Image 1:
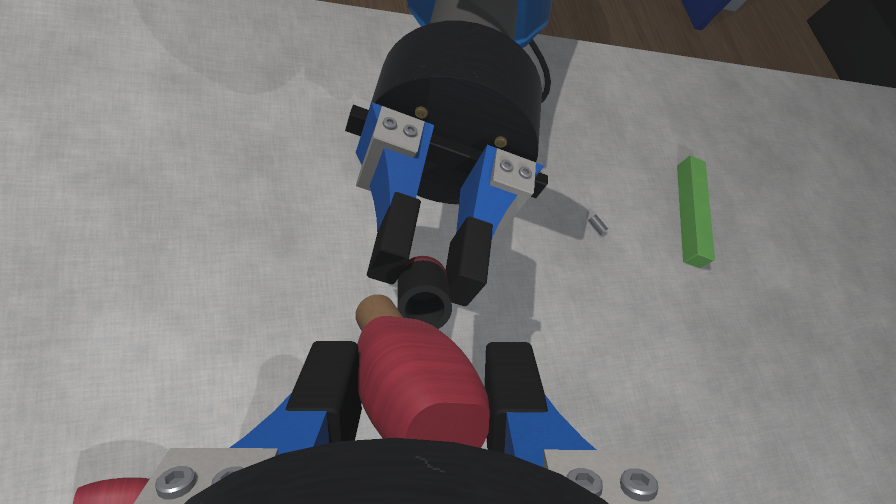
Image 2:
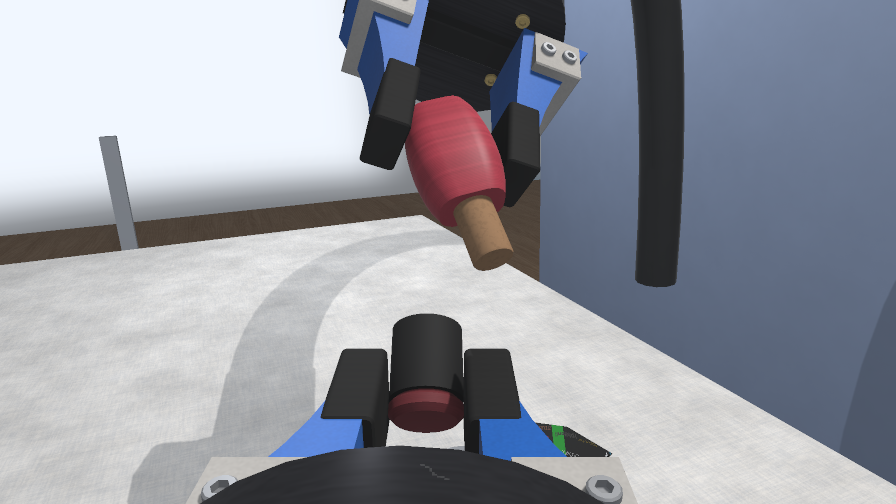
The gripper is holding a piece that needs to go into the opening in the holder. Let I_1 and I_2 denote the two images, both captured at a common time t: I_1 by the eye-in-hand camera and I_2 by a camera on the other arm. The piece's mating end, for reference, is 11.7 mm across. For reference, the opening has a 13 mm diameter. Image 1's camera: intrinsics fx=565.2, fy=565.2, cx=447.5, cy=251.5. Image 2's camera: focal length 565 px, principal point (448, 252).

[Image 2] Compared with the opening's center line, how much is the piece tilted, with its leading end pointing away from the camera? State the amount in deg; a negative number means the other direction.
7
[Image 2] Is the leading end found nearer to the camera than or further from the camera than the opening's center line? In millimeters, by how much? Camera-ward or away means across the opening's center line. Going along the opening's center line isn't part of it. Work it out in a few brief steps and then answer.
Image 2: leading end at (493, 259), opening at (427, 330)
Image 1: leading end at (374, 311), opening at (424, 309)
Let g be the gap along the axis, d the offset away from image 2's camera, and s the offset to the right in image 2
s ≈ 18.1 mm
In image 2 it looks 19.2 mm out along the axis: 0.88 g - 0.47 d + 0.03 s = 19.2
In image 1 it looks -0.6 mm out along the axis: 0.51 g + 0.78 d - 0.38 s = -0.6
Solving: g = 18.9 mm, d = -4.3 mm
So: 4.3 mm nearer
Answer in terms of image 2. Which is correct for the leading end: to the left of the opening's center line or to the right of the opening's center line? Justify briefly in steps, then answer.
Leading end at (493, 259), opening at (427, 330)
Gap along the axis ≈ 18.8 mm
Pushed straight in, it lands at (498, 321)
Its miss has a component of 71.1 px to the right
Scale that way ≈ 3.92 px/mm
Offset = 71.1 / 3.92 = 18.1 mm
So: Right
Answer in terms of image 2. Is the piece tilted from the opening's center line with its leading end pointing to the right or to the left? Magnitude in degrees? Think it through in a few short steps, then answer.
Leading end at (493, 259)
50 mm back along its center line: (439, 126)
If it were straight, that would be at (485, 134)
The difference has a component of 45.8 px to the left
At about 3.14 px/mm, that's 45.8 / 3.14 = 14.6 mm
Its tail end leans asin(14.6 / 50) = 17° that way, so its leading end points to the right
So: 17 degrees right
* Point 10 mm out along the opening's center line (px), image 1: (426, 325)
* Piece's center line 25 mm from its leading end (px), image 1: (402, 358)
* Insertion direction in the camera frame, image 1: [-0.08, -0.41, 0.91]
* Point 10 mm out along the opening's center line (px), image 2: (427, 297)
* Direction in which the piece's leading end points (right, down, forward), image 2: [0.30, 0.83, -0.47]
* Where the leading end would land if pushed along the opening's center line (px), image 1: (376, 281)
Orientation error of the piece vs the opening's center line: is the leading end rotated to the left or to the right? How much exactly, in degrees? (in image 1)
18 degrees left
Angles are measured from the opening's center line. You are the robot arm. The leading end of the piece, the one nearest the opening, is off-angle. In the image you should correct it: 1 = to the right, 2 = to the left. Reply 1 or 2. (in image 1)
1
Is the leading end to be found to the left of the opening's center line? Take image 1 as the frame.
Yes
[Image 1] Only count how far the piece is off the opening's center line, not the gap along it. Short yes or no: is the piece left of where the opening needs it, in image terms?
Yes
